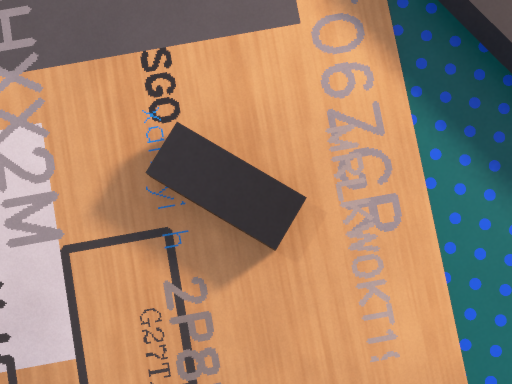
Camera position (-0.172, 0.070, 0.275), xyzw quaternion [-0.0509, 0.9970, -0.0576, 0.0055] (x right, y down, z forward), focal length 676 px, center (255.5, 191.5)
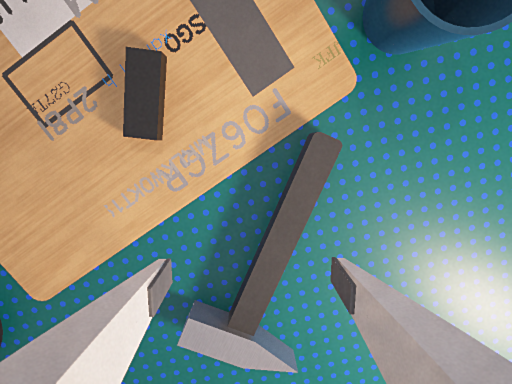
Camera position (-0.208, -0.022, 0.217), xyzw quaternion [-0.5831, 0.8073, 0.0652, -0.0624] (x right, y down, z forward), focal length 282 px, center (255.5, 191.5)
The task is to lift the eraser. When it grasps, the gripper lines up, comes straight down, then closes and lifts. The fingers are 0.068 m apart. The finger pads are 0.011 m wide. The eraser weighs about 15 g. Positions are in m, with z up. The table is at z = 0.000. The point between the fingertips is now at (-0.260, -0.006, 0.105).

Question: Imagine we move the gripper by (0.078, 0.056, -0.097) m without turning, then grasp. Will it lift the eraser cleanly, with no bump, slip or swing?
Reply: Yes

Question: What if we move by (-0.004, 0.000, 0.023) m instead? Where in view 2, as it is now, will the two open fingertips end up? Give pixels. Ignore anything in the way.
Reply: (159, 310) and (352, 307)

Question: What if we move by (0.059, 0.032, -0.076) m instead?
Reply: (124, 154) and (228, 154)
